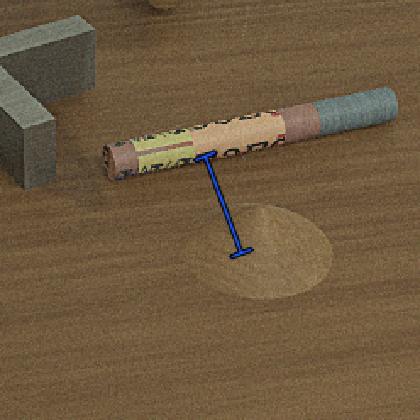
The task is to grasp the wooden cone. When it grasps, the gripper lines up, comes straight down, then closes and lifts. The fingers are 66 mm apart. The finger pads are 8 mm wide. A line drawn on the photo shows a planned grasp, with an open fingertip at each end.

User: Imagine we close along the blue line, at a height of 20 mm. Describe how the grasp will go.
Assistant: The fingers miss it, and close on air.
